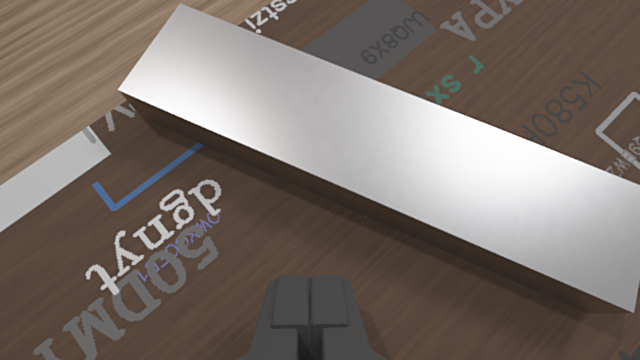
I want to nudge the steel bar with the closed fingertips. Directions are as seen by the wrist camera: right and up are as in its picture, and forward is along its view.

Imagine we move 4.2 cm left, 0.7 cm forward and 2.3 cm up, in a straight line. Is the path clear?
Yes
